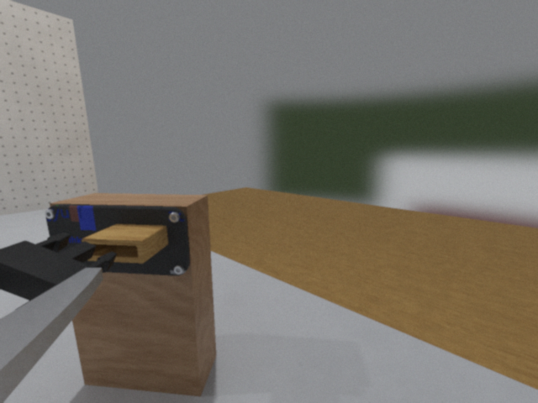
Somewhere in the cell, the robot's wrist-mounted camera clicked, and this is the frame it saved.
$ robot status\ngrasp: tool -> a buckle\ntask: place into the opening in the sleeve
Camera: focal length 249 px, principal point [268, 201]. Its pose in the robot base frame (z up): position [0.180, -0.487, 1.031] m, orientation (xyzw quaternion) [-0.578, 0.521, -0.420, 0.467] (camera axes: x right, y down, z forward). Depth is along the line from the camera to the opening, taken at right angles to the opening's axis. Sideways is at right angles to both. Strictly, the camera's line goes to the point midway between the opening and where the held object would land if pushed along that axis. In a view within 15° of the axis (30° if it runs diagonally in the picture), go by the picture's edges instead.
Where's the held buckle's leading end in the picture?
[89, 249]
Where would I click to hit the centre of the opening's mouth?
[112, 250]
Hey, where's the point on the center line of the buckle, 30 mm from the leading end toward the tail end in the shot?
[27, 281]
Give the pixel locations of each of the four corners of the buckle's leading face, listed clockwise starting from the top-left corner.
[64, 232], [117, 253], [112, 265], [60, 244]
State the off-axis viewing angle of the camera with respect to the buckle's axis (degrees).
40°
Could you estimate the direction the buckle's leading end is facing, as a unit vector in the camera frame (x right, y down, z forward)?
[-0.01, -0.18, 0.98]
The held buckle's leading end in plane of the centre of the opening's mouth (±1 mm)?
no
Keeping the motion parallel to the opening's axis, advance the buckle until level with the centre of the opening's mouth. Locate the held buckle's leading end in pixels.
[113, 237]
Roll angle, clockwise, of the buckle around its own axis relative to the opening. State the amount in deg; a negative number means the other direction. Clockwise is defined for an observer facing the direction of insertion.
25
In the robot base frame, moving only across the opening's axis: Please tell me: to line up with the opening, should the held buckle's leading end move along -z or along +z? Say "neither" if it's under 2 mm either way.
-z
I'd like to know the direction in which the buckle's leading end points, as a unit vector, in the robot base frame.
[0.99, 0.11, -0.04]
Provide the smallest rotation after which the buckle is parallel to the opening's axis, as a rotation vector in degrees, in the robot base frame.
[0, -2, -7]
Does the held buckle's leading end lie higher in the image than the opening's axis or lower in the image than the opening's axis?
higher
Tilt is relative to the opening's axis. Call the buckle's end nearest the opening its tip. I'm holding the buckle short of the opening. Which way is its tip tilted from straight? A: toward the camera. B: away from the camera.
B
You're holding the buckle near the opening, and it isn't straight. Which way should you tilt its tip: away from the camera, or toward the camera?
toward
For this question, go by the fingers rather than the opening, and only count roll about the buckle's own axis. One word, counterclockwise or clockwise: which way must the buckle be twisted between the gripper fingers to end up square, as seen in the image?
counterclockwise
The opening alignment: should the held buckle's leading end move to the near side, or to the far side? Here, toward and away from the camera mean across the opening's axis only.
far side
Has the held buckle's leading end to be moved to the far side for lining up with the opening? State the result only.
yes
